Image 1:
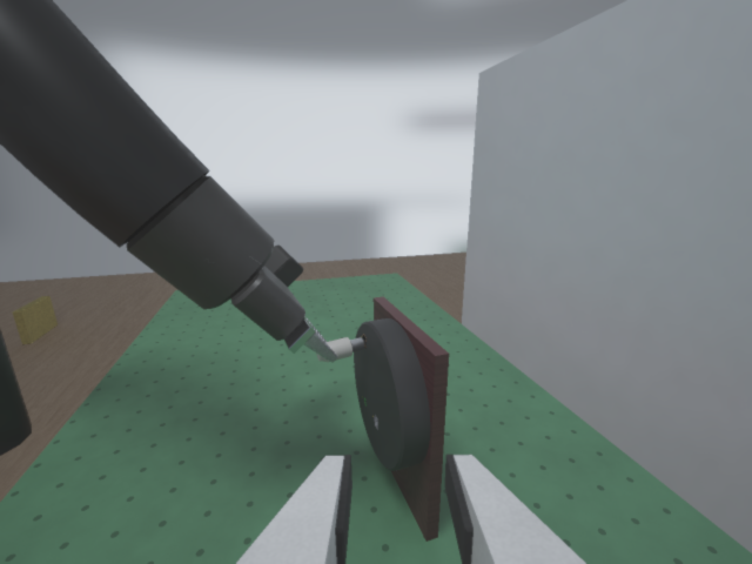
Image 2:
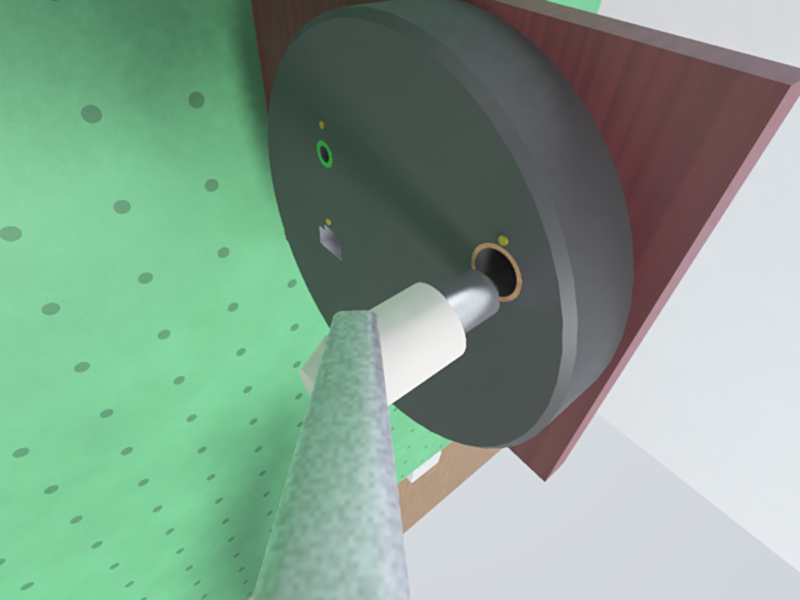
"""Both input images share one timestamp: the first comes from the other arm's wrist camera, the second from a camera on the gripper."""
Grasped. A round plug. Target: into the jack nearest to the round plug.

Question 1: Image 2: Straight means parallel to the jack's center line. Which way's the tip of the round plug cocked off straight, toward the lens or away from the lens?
Toward

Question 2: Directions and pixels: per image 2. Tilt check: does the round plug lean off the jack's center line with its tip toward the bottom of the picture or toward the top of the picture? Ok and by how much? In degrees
Up, 1°

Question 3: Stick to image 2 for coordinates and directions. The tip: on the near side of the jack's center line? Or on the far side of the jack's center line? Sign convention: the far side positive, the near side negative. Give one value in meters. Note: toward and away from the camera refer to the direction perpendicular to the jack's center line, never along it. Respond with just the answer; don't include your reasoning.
0.0029
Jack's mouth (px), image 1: (364, 341)
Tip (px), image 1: (363, 343)
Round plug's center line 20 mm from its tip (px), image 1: (342, 348)
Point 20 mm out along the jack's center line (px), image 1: (343, 344)
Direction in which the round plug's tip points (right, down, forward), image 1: [0.91, -0.17, 0.39]
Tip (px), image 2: (486, 288)
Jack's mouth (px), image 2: (495, 272)
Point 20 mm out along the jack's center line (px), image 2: (425, 314)
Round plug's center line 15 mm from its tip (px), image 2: (432, 322)
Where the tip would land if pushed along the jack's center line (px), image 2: (492, 284)
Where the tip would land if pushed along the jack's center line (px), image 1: (365, 342)

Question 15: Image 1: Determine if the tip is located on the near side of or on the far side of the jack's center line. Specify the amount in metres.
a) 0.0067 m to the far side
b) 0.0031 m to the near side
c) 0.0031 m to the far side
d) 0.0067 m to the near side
b

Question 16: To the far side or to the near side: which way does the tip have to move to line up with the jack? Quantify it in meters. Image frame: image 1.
Far side, 0.0031 m
